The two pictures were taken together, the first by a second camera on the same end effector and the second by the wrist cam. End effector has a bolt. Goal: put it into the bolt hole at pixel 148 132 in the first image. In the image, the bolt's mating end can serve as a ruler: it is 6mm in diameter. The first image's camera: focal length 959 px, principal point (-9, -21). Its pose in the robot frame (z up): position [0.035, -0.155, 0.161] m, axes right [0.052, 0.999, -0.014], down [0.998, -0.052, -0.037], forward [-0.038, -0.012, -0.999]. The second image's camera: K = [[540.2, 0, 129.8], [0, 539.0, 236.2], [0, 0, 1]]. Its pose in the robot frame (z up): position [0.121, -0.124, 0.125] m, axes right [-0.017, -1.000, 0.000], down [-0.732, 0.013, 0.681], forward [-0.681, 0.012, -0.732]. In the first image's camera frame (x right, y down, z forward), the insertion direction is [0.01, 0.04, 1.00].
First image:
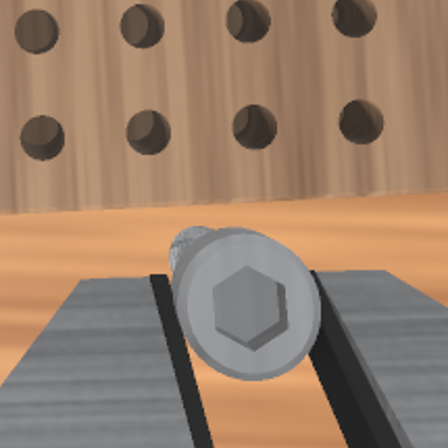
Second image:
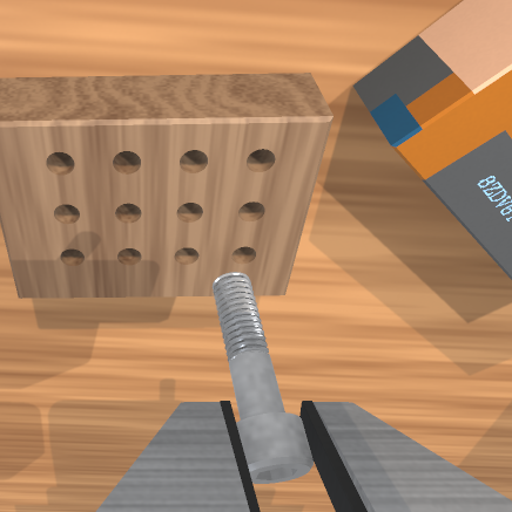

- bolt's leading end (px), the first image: (199, 257)
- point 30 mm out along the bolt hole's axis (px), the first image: (190, 167)
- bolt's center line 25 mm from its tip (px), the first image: (242, 300)
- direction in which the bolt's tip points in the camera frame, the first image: [0.10, 0.17, 0.98]
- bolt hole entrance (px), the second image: (193, 161)
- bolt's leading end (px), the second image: (230, 282)
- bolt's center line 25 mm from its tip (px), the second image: (269, 446)
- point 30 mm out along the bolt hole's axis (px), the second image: (208, 259)
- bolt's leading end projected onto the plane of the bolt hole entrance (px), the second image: (204, 136)
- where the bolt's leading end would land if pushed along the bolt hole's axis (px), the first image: (138, 181)

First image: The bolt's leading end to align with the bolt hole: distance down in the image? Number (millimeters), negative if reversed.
-6.6

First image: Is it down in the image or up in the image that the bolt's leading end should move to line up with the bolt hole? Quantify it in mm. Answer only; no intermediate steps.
up, 6.6 mm

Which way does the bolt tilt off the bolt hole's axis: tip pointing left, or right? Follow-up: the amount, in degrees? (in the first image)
right, 5 degrees

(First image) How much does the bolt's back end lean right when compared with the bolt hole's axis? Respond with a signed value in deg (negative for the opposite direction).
-5

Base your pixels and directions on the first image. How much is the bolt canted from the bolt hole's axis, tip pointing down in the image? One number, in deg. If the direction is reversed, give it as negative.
7

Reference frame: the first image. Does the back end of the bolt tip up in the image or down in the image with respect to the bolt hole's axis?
up

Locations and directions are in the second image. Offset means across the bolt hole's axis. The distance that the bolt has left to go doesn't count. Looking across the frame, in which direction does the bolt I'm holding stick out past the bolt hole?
To the right.

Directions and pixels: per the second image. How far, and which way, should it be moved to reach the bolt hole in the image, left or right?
3.0 mm left
